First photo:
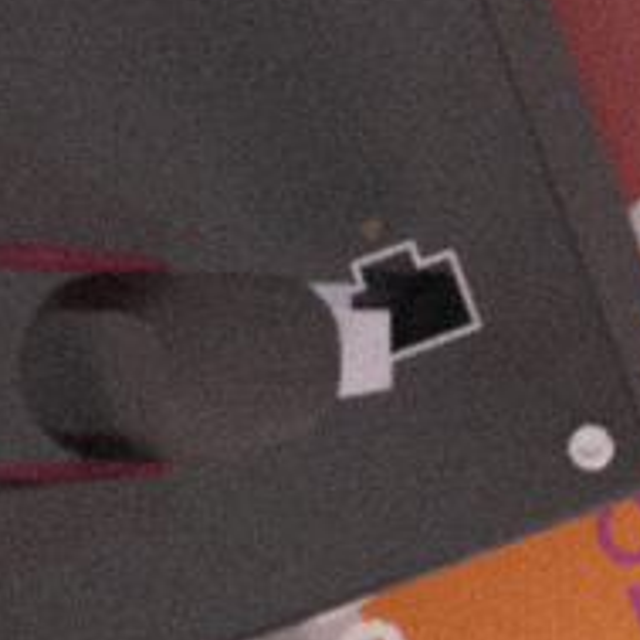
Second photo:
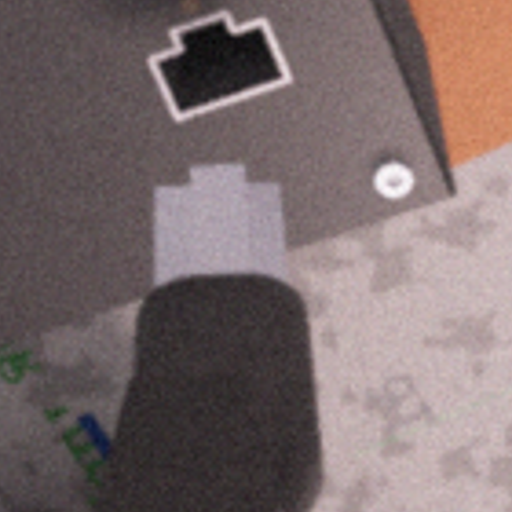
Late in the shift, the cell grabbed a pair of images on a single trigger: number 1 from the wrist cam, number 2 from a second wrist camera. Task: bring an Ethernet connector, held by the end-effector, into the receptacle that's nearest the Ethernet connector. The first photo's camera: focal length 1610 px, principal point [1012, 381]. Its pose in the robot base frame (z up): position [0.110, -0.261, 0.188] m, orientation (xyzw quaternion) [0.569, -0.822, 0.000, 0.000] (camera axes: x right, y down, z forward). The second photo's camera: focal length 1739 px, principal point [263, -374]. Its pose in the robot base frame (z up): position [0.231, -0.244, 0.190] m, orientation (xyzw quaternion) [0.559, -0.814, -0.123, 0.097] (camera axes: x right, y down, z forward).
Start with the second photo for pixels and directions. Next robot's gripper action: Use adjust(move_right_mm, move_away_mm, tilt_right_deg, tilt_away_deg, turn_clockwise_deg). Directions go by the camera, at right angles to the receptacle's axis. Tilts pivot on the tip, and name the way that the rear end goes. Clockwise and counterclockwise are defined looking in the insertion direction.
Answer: adjust(0.1, -4.0, -2, -3, -21)
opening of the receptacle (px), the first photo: [404, 311]
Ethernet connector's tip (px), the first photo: [322, 349]
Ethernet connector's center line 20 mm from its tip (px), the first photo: [214, 360]
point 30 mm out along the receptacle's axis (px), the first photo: [260, 295]
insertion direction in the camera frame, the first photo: [0.00, 0.00, 1.00]
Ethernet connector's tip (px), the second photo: [218, 210]
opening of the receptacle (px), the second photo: [220, 69]
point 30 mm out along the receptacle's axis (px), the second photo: [218, 257]
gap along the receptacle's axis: 18 mm
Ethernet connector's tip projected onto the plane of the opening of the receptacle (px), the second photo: [218, 102]
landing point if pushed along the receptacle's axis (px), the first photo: [402, 352]
